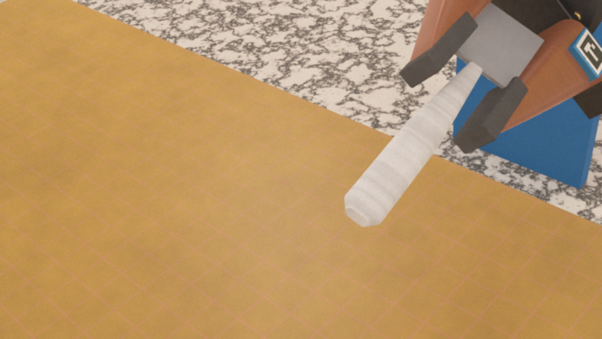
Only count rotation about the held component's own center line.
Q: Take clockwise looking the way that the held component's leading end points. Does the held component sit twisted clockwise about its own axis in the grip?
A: yes
